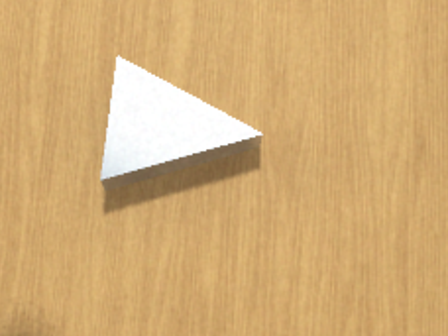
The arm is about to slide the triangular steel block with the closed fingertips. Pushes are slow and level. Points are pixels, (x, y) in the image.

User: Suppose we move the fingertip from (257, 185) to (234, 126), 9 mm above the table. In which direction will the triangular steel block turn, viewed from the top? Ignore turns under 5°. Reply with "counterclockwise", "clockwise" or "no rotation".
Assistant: counterclockwise
